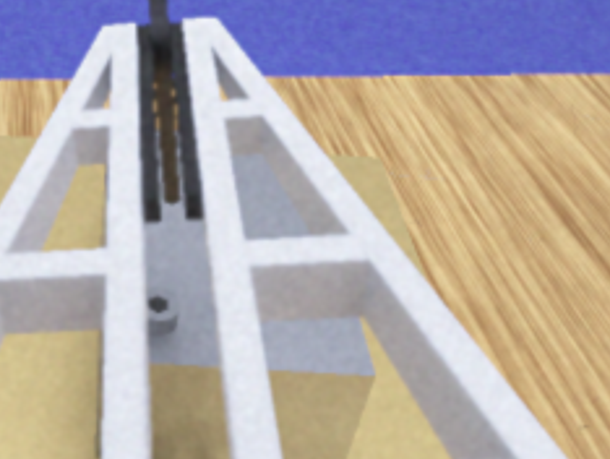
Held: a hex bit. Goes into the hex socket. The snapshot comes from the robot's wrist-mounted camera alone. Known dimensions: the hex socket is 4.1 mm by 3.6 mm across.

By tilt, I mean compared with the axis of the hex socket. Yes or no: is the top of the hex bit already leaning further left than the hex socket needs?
yes

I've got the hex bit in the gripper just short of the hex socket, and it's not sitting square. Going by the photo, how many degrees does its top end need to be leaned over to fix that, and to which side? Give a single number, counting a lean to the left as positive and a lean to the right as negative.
-9°
